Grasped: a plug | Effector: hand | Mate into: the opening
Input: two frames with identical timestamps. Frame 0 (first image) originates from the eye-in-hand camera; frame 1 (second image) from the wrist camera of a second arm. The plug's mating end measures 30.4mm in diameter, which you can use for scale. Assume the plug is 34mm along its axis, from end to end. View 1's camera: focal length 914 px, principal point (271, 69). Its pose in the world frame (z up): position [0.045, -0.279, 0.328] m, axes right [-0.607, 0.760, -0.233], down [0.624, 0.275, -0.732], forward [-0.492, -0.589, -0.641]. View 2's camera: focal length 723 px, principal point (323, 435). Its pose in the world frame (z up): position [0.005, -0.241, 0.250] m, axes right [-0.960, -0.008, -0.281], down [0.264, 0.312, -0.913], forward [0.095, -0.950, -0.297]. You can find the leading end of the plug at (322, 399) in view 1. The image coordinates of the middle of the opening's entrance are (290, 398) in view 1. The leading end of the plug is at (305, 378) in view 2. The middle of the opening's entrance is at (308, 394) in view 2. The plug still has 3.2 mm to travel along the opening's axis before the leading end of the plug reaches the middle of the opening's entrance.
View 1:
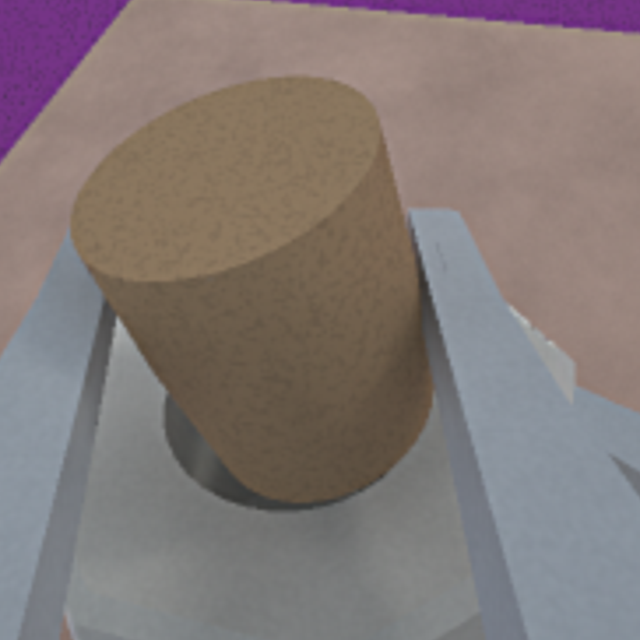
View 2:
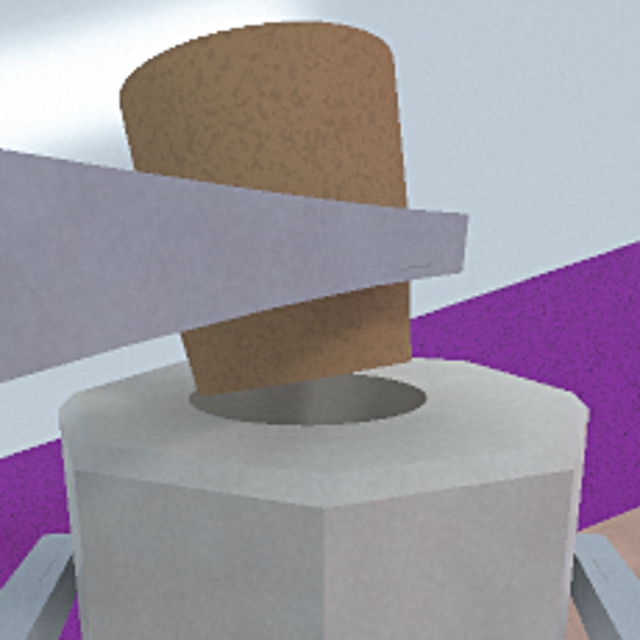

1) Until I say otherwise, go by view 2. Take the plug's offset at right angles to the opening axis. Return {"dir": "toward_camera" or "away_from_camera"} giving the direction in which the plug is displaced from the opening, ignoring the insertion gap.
{"dir": "toward_camera"}
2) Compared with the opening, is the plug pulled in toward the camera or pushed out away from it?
Pulled in
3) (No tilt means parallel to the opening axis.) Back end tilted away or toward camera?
away
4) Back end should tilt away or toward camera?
toward
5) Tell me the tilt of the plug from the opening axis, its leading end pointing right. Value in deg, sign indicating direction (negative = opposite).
+9.0
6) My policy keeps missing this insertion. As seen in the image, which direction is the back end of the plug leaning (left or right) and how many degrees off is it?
Left, 9.0 degrees
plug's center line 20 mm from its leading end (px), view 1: (267, 271)
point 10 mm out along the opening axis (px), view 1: (284, 335)
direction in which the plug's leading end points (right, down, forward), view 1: [0.31, 0.84, 0.44]
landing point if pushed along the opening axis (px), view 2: (305, 403)
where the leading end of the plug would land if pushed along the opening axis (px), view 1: (324, 419)
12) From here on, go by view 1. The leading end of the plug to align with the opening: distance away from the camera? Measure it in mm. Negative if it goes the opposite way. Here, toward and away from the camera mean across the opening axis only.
+3.7
